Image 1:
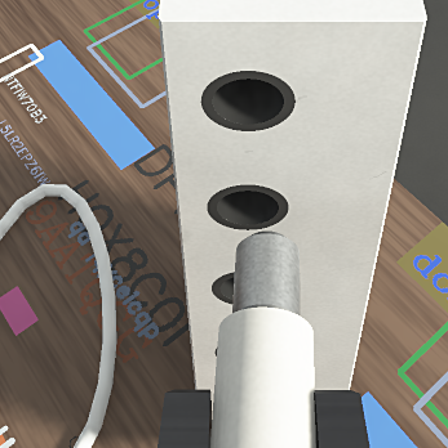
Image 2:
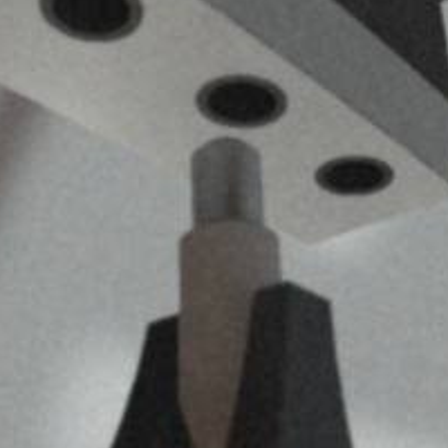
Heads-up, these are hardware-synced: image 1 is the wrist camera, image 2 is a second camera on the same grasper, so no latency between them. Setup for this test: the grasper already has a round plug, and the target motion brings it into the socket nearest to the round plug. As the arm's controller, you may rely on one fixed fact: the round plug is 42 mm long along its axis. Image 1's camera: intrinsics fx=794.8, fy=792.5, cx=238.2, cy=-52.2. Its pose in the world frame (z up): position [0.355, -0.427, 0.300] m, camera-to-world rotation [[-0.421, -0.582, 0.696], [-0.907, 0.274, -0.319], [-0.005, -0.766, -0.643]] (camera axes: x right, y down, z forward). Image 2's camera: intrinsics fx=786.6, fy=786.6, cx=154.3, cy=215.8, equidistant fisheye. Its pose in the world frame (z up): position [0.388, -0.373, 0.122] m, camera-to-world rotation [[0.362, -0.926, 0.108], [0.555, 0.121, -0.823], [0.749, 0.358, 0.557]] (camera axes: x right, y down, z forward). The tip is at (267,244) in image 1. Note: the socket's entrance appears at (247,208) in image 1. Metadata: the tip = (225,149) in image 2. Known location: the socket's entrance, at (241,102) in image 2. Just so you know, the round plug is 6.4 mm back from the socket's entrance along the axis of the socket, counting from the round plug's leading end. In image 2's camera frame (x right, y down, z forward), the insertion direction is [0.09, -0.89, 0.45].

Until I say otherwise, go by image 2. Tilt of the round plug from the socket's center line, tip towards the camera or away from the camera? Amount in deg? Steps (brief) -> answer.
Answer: Tip at (225,149)
30 mm back along its center line: (232,361)
If it were straight, that would be at (212,360)
The difference has a component of 1.4 px away from the camera
At about 2.32 px/mm, that's 1.4 / 2.32 = 0.6 mm
Its tail end leans asin(0.6 / 30) = 1° that way, so its tip points towards the camera
So: towards, 1°

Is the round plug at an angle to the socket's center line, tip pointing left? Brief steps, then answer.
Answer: Tip at (225,149)
30 mm back along its center line: (232,361)
If it were straight, that would be at (212,360)
The difference has a component of 20.8 px right
At about 8.18 px/mm, that's 20.8 / 8.18 = 2.5 mm
Its tail end leans asin(2.5 / 30) = 5° that way, so its tip points left
So: yes
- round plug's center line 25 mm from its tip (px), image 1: (263,416)
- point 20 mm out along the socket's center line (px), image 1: (248,334)
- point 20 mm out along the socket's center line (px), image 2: (235,231)
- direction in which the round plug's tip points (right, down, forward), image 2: [0.01, -0.90, 0.44]
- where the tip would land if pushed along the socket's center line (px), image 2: (227,111)
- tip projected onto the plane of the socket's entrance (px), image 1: (267,207)

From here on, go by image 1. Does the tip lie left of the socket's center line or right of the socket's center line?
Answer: right
